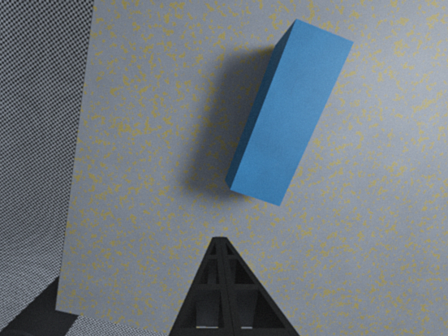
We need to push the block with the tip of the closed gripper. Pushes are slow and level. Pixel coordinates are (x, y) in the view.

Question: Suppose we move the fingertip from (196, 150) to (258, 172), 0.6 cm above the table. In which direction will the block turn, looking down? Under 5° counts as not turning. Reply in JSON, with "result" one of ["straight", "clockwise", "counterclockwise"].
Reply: {"result": "counterclockwise"}
